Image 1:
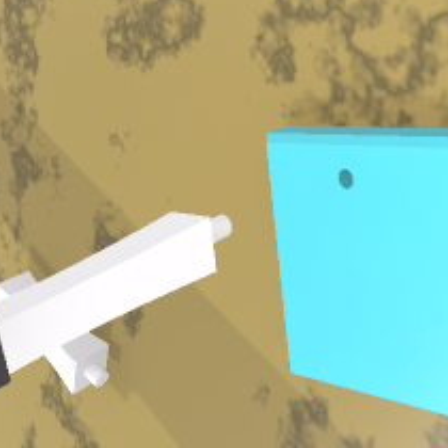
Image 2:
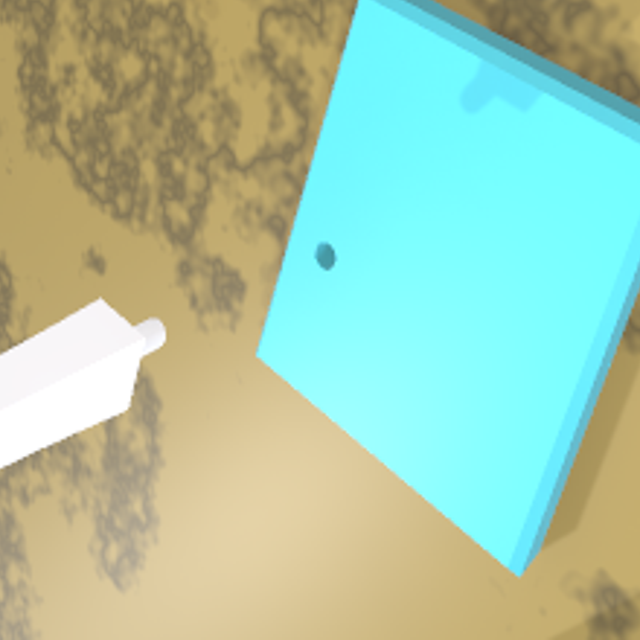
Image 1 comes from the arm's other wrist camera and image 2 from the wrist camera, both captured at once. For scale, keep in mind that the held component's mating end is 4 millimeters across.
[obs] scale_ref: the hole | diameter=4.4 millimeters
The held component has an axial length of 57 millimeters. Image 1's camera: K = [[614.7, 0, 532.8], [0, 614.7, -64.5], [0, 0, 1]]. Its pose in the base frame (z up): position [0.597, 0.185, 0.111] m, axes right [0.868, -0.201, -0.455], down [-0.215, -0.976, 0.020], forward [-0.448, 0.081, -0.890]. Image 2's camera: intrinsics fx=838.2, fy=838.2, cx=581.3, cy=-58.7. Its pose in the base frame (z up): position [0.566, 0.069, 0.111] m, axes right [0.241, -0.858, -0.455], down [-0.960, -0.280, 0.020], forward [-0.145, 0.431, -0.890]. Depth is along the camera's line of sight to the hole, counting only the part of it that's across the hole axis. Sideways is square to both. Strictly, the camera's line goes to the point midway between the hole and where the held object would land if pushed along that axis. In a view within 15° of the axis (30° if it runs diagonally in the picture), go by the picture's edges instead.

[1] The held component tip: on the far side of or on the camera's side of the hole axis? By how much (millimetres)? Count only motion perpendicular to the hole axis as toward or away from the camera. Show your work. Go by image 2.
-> Image 2: tip at [156, 332], hole at [324, 255]
Image 1: tip at [224, 225], hole at [345, 179]
Let g be the gap along the axis, d the offset away from image 2's camera, and s the offset downward in image 2
s ≈ -0.7 mm
In image 2 it looks 23.3 mm out along the axis: 0.74 g + 0.67 d = 23.3
In image 1 it looks -2.6 mm across the axis (down is positive): -0.89 d + 0.46 s = -2.6
Solving: g = 29.2 mm, d = 2.6 mm
Final answer: Far side, 2.6 mm
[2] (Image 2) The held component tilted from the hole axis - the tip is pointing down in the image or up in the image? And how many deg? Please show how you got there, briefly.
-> Tip at [156, 332]
10 mm back along its center line: [85, 368]
If it were straight, that would be at [84, 366]
The difference has a component of 1.9 px down in the image
At about 8.15 px/mm, that's 1.9 / 8.15 = 0.2 mm
Its back end leans asin(0.2 / 10) = 1° that way, so its tip points up in the image
Final answer: Up, 1 degree
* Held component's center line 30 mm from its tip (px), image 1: [34, 320]
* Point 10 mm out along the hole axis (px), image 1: [311, 196]
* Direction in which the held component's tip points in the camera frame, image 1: [0.46, -0.04, 0.88]
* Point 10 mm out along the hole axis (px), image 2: [278, 278]
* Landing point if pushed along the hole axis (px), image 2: [313, 256]
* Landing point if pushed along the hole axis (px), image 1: [339, 169]
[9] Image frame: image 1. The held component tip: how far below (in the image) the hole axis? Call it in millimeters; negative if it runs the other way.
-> -2.6
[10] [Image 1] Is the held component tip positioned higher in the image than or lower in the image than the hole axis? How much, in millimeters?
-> Higher, 2.6 mm
